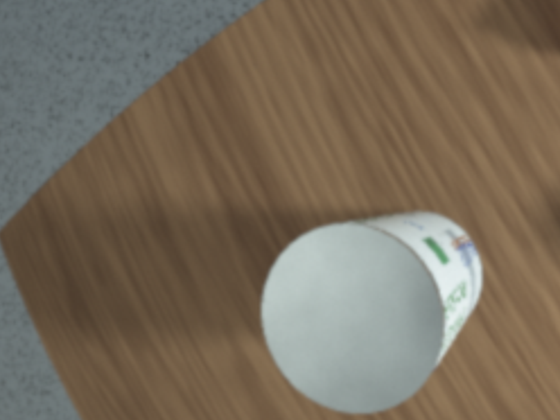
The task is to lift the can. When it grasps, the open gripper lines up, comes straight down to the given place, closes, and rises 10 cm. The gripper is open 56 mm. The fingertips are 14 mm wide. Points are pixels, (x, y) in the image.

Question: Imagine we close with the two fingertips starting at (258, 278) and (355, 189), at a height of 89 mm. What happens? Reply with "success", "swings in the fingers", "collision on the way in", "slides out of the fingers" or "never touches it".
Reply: slides out of the fingers
